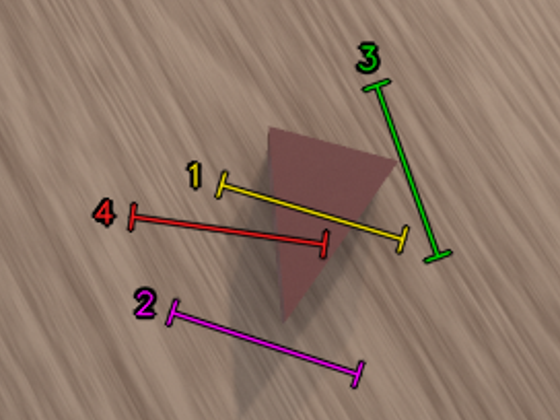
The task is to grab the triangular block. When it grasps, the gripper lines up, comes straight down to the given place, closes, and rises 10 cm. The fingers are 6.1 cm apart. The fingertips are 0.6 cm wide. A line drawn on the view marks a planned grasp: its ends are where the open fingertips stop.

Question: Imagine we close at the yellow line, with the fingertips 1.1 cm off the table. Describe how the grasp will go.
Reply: It's held firmly, and lifts cleanly.
